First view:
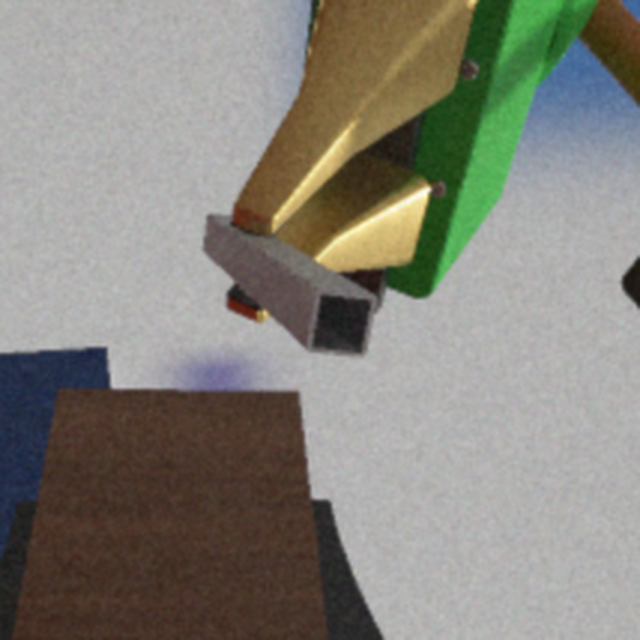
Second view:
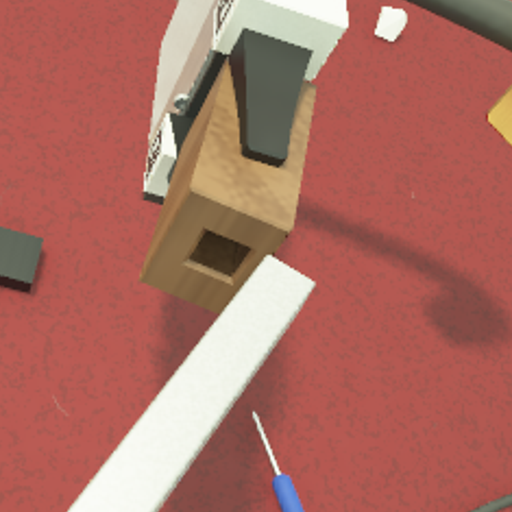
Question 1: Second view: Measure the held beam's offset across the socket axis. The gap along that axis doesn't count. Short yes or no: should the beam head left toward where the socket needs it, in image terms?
Yes
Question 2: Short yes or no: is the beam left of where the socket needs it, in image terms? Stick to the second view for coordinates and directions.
No
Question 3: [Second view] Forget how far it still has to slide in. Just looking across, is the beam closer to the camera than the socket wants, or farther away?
closer
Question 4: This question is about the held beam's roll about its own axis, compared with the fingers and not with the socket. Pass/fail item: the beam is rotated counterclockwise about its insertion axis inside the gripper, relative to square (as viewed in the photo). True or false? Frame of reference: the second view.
True
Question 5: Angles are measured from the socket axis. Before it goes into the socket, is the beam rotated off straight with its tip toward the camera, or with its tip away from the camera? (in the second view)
It's rotated with its tip toward the camera.
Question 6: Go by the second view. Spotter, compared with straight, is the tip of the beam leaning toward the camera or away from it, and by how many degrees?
Toward the camera, 2°
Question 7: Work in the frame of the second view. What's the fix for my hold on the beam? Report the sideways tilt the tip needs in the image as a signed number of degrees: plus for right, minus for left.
-20°
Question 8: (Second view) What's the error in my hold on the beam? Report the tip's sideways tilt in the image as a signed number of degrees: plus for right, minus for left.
20°
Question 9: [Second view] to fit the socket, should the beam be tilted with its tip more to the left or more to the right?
left
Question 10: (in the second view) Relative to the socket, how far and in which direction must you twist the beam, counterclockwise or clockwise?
Twist it 8° clockwise.
